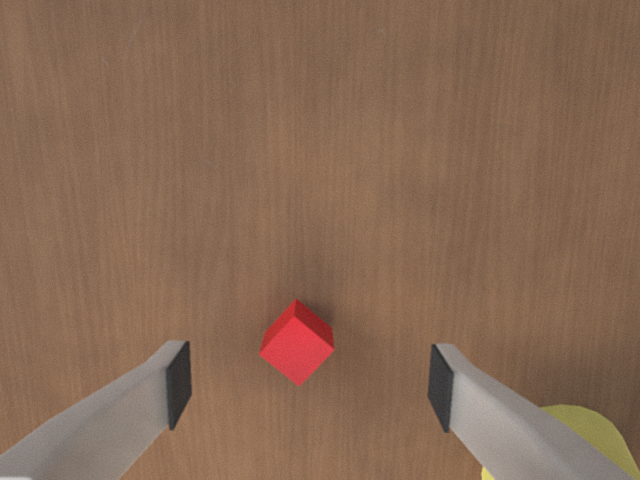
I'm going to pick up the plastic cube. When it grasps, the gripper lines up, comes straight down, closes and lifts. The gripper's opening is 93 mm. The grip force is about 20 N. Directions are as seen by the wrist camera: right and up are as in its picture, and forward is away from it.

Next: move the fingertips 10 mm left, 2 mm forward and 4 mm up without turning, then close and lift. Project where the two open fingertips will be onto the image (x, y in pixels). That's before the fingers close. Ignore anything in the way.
(168, 356) and (403, 359)

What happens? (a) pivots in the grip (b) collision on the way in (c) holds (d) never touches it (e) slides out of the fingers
d

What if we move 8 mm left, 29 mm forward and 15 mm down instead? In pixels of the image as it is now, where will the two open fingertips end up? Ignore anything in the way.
(194, 381) and (396, 383)

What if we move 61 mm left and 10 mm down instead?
(34, 393) and (274, 396)

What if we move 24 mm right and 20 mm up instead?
(252, 315) and (490, 318)
